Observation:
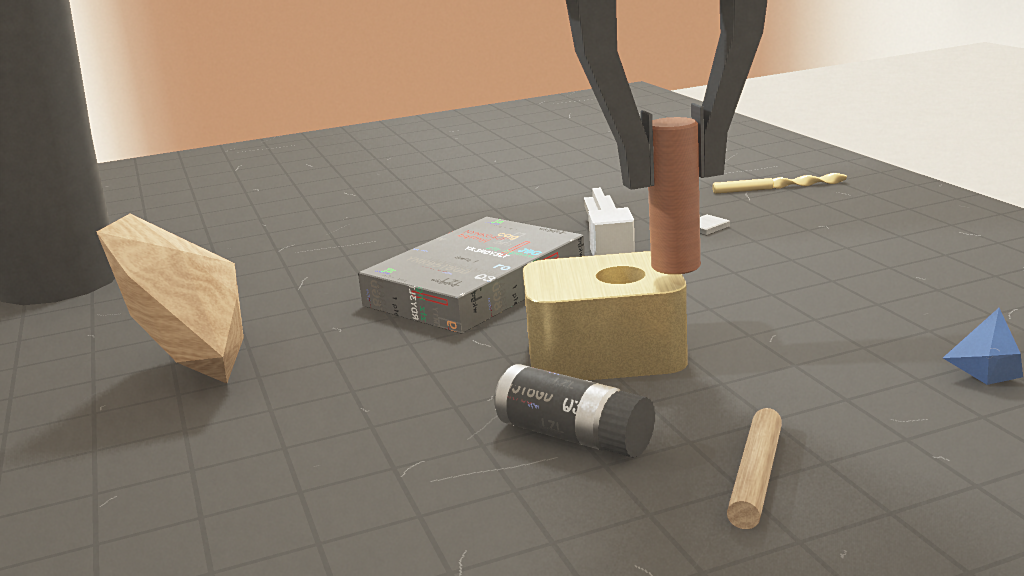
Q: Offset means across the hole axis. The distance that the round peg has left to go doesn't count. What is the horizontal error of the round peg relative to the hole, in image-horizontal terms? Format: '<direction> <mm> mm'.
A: right 25 mm
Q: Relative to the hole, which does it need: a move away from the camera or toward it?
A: away
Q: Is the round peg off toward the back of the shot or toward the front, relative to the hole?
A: Toward the front
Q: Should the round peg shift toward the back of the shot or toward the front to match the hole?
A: Toward the back
